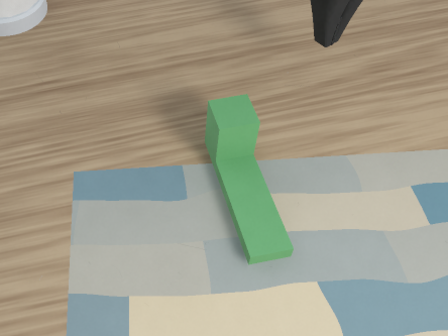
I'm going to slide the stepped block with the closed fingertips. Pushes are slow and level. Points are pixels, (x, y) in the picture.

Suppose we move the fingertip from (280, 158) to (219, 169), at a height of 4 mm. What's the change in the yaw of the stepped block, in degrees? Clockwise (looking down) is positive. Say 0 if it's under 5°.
-24
